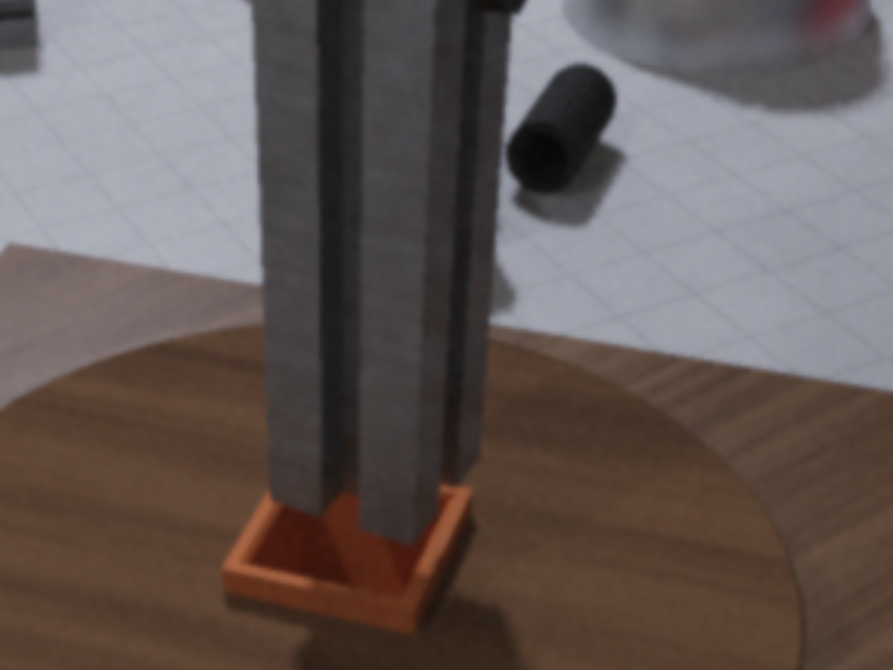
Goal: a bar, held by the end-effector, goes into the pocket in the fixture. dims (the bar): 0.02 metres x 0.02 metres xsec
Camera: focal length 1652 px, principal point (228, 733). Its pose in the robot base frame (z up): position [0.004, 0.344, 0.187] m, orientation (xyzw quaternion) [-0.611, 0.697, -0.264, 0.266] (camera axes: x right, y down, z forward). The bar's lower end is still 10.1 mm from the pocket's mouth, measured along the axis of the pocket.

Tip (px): (376, 478)
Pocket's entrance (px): (349, 528)
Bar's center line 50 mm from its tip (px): (383, 101)
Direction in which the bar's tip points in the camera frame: [0.05, 0.69, 0.72]
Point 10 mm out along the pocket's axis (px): (350, 467)
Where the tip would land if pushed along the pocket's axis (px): (374, 540)

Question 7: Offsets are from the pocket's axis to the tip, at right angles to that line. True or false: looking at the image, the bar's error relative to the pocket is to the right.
True

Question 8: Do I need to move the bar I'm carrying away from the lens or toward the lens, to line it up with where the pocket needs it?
I need to move it away from the lens.

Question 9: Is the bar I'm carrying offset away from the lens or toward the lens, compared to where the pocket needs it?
It's offset toward the lens.

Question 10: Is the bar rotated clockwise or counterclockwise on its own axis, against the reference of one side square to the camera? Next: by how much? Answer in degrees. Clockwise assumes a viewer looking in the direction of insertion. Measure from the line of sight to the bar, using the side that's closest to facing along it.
Clockwise, 26°

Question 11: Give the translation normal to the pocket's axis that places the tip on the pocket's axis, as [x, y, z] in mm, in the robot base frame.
[3.1, 2.9, 0.0]

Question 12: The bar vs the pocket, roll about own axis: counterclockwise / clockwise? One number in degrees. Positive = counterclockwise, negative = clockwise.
-8

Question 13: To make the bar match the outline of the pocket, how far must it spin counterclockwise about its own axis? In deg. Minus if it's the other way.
8

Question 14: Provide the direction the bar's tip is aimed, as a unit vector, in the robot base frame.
[0.00, 0.00, -1.00]

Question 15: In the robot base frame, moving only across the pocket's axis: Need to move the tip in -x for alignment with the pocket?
No
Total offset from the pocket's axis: 4.2 mm
